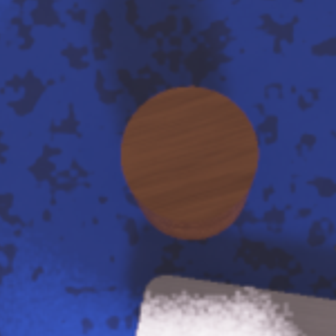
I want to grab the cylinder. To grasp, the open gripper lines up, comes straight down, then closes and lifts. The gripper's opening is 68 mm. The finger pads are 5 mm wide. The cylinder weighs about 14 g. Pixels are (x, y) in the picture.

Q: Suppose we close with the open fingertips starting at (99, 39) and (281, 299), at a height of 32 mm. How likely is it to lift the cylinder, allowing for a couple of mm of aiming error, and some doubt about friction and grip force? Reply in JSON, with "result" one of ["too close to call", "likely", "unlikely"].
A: {"result": "likely"}
